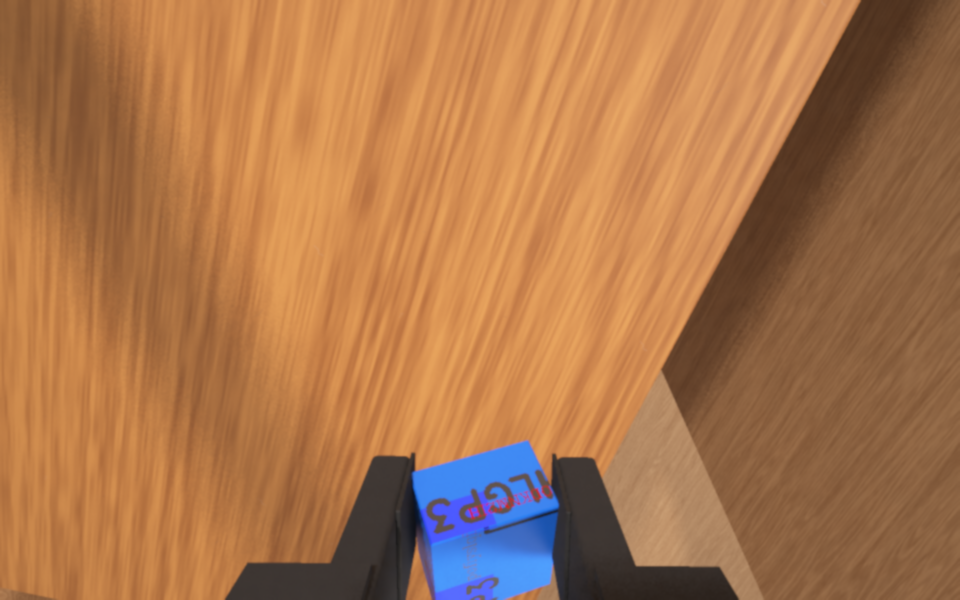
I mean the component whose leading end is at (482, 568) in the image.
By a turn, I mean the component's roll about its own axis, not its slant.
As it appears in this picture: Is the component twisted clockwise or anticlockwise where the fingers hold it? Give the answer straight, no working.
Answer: Anticlockwise
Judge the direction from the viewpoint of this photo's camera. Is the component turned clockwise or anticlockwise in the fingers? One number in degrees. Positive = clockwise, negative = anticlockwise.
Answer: -19
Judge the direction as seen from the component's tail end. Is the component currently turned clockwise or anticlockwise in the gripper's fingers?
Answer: Anticlockwise
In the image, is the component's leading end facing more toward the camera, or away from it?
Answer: Away
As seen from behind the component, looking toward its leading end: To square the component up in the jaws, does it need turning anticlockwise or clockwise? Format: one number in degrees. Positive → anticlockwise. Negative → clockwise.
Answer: -19
